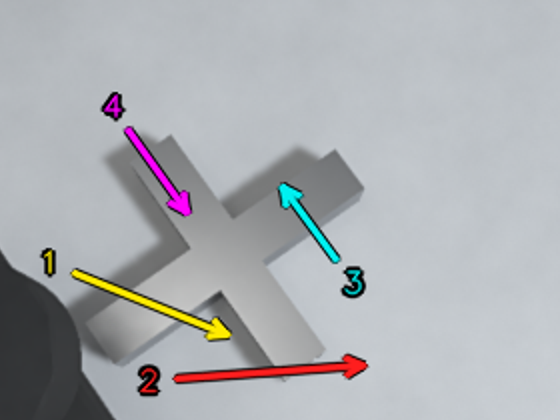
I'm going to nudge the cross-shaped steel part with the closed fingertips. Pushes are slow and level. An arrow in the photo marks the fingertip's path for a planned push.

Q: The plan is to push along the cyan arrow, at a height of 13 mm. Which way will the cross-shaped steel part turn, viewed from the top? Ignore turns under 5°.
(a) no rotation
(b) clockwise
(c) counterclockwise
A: c

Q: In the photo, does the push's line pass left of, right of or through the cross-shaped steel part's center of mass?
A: Right of it

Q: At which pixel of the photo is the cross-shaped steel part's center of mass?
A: (227, 259)

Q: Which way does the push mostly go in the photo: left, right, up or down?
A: up
